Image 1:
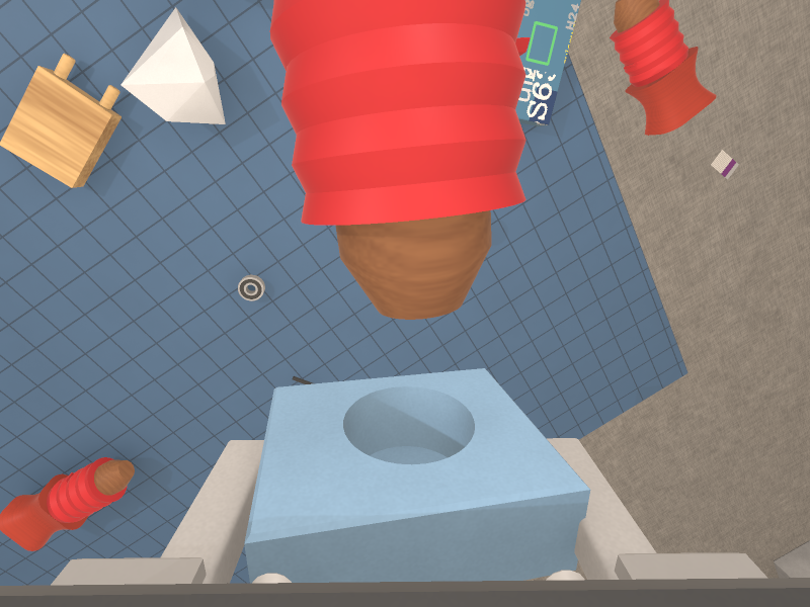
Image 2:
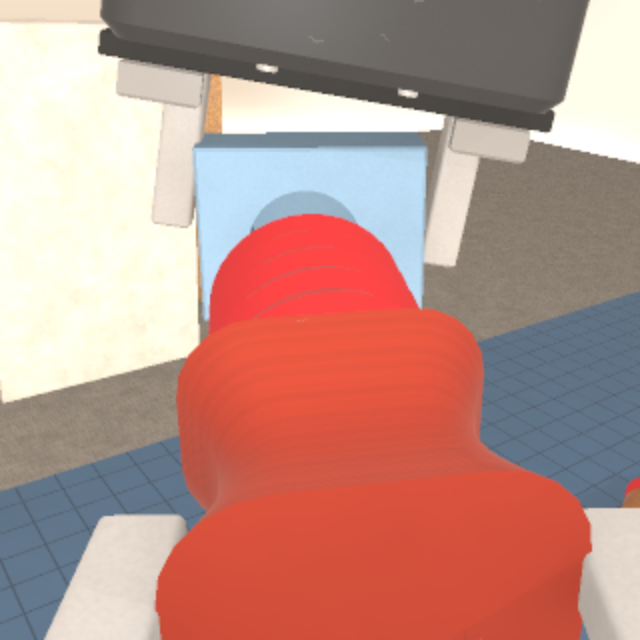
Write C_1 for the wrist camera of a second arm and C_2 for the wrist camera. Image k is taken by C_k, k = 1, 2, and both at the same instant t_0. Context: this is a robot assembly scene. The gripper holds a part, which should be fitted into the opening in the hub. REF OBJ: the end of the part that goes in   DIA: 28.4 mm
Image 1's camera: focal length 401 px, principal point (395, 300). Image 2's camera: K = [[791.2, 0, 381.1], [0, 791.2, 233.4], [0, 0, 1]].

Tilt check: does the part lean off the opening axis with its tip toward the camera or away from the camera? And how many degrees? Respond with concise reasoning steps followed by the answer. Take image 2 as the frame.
If it were straight, the part would be seen about 22° from end-on
It's seen about 23° from end-on
Its back end leans 23 - 22 = 1° away from the camera, so its tip points toward the camera
So: toward, 1°
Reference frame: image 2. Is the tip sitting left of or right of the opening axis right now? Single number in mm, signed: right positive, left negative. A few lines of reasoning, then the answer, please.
Tip at (300, 271), opening at (305, 245)
Gap along the axis ≈ 28.9 mm
Pushed straight in, it lands at (301, 231)
Its miss has a component of 4.4 px left
Scale that way ≈ 3.82 px/mm
Offset = 4.4 / 3.82 = 1.2 mm
So: -1.2
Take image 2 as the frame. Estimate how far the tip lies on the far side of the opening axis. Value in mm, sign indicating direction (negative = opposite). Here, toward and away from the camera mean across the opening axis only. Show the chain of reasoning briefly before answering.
Image 2: tip at (300, 271), opening at (305, 245)
Image 1: tip at (419, 304), opening at (408, 419)
Let g be the gap along the axis, d the offset away from image 2's camera, and s the offset to the right in image 2
s ≈ -1.2 mm
In image 2 it looks 6.0 mm out along the axis: 0.34 g + 0.94 d + 0.01 s = 6.0
In image 1 it looks 21.9 mm out along the axis: 0.83 g + 0.55 d - 0.11 s = 21.9
Solving: g = 28.9 mm, d = -4.1 mm
So: -4.1
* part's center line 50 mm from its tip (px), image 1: (394, 10)
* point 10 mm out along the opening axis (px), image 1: (409, 380)
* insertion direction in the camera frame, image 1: [0.00, 0.95, 0.30]
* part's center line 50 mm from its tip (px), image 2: (327, 384)
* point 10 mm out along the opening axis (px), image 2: (305, 258)
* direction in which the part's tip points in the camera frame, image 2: [-0.18, -0.34, 0.92]
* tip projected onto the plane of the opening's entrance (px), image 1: (417, 429)
